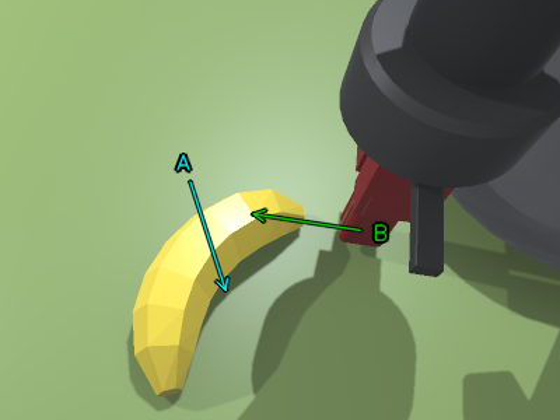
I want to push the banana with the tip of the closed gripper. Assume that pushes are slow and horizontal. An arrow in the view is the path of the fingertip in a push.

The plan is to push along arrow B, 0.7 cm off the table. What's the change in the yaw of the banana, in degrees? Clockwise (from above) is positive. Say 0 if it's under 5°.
-21
